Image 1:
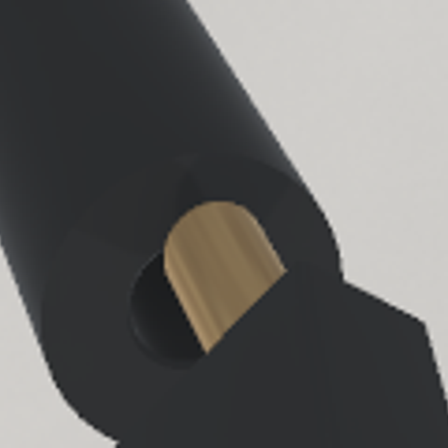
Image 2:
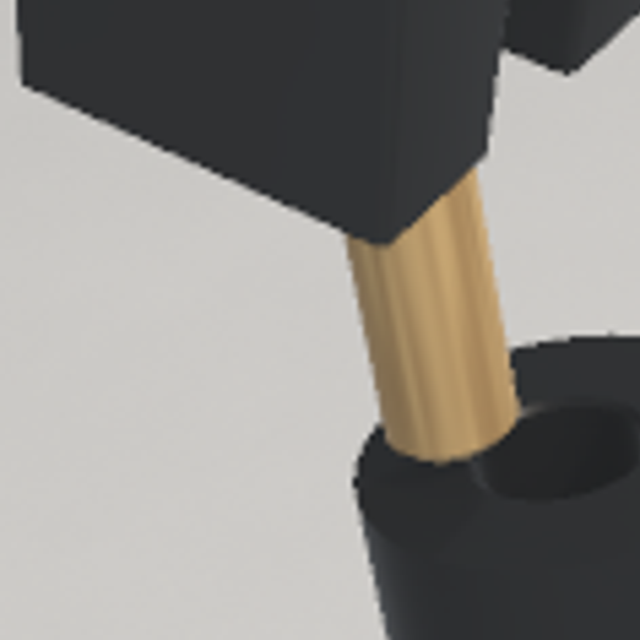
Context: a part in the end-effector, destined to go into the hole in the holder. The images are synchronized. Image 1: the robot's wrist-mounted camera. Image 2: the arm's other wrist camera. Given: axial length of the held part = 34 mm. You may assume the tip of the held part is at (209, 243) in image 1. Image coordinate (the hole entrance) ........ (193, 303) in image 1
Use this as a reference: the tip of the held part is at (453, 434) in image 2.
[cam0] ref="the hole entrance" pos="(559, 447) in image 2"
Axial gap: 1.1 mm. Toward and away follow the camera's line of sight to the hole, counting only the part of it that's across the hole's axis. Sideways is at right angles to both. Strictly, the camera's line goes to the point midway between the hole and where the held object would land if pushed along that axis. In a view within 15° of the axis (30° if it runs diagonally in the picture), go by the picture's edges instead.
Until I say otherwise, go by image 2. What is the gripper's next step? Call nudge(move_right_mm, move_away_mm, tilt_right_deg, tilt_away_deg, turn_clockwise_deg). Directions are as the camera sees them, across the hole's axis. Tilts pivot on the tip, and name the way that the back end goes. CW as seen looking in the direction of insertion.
nudge(3.9, -0.7, 0, 0, 0)
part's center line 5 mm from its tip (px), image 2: (432, 325)
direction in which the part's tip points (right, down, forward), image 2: [0.26, 0.76, 0.59]
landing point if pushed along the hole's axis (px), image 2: (457, 457)
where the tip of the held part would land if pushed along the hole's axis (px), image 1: (202, 229)
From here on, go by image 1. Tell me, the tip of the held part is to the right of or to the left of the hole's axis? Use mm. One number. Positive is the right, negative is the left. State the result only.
2
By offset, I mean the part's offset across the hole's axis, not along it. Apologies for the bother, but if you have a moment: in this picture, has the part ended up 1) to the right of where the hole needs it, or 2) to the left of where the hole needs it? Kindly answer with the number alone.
1
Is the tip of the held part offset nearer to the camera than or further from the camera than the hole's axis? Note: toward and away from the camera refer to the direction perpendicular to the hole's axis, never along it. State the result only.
nearer
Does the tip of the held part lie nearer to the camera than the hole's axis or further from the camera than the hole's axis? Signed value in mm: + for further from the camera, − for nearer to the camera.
-3
